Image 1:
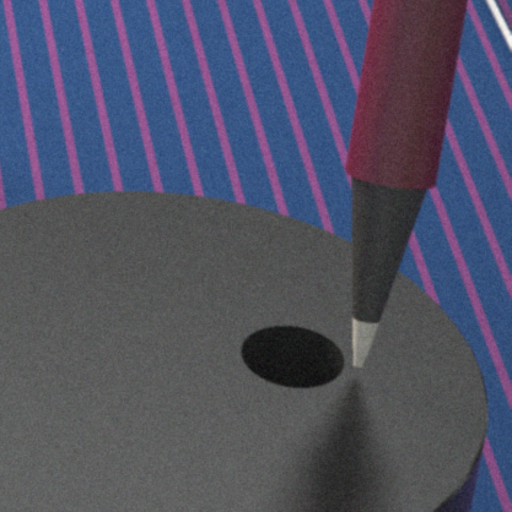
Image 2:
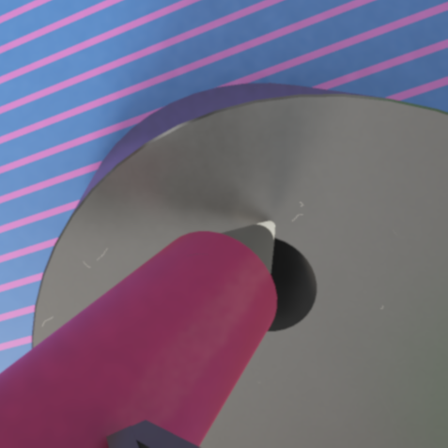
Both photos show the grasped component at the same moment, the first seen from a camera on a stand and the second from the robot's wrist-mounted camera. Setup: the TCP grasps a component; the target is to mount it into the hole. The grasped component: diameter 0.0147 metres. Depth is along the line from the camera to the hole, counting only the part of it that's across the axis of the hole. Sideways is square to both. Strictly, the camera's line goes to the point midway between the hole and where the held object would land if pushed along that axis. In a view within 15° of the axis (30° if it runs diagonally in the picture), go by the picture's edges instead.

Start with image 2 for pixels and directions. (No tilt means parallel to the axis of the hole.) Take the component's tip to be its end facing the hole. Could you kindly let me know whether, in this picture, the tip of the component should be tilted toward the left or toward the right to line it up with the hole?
The tip should be tilted toward the left.
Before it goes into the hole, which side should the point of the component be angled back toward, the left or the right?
It should be angled back toward the left.
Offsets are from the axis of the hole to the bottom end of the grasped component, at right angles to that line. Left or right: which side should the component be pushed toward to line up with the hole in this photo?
left
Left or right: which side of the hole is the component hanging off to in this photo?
right
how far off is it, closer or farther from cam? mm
closer, 9 mm
